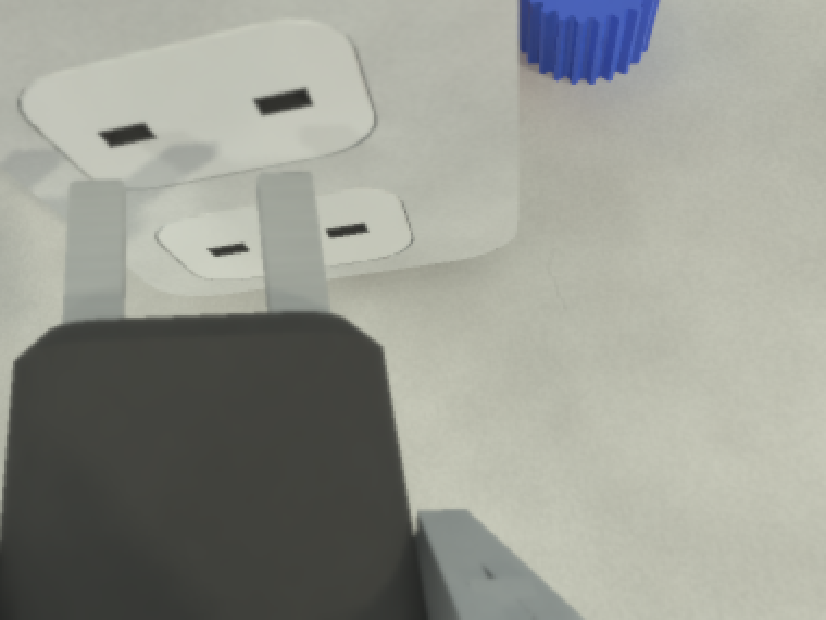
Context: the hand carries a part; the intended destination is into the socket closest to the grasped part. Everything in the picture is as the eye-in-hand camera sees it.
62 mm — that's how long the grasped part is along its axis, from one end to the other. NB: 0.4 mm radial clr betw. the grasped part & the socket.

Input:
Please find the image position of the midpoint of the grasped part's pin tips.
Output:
(190, 181)
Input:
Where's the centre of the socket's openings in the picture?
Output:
(203, 119)
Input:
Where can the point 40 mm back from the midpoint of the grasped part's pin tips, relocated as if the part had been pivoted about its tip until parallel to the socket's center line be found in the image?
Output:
(207, 578)
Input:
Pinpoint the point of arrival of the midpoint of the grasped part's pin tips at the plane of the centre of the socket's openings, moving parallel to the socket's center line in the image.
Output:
(187, 97)
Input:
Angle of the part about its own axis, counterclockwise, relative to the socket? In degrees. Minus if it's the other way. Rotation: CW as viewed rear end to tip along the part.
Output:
-18.5
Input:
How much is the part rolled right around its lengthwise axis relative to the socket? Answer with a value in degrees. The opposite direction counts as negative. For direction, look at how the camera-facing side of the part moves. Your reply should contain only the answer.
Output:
18.5
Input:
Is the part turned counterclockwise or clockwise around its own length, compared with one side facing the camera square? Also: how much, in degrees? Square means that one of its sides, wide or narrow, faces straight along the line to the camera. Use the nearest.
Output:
0.0°
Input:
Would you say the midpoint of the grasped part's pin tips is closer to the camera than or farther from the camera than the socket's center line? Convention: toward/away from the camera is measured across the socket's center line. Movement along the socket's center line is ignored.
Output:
Closer
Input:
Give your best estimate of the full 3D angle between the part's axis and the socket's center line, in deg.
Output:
0.0°
